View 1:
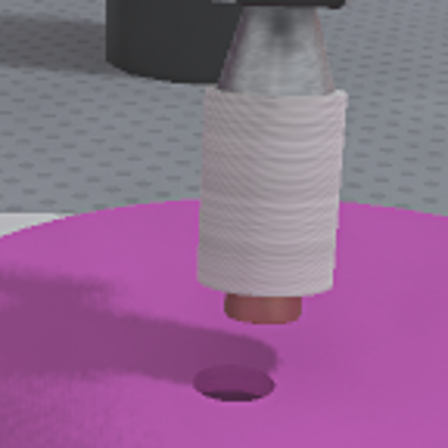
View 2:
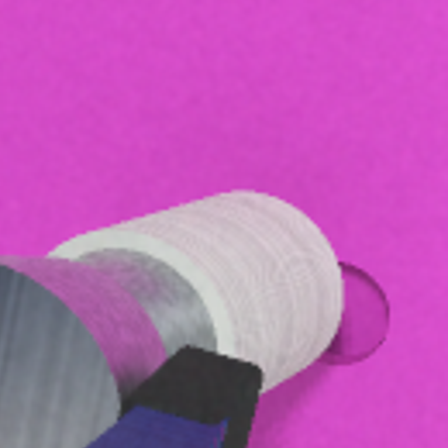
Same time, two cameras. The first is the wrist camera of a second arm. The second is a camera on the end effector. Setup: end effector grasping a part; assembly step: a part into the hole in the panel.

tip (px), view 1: [262, 315]
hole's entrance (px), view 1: [233, 383]
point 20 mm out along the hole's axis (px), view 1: [239, 272]
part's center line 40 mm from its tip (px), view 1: [276, 71]
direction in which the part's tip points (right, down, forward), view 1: [-0.03, 0.93, 0.36]
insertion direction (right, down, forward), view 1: [-0.02, 0.86, 0.51]
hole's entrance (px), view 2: [335, 314]
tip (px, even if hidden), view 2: [270, 278]
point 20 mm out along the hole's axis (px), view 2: [302, 357]
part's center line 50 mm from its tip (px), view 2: [61, 370]
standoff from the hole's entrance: 0.9 cm
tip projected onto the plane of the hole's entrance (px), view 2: [287, 261]
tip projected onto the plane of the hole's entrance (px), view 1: [259, 364]
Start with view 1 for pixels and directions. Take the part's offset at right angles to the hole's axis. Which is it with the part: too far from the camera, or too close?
Too far from the camera, 8 mm.
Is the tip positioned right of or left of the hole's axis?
right
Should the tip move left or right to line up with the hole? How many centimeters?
left, 0.4 cm
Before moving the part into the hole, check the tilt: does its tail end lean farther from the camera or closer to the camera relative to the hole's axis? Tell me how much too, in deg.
farther, 10°
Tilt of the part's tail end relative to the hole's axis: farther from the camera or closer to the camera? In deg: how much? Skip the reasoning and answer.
farther, 10°
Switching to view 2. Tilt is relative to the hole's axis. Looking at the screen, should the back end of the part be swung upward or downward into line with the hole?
downward
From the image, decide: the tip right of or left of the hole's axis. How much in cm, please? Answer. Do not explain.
left, 0.5 cm
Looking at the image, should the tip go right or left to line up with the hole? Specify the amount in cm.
right, 0.5 cm
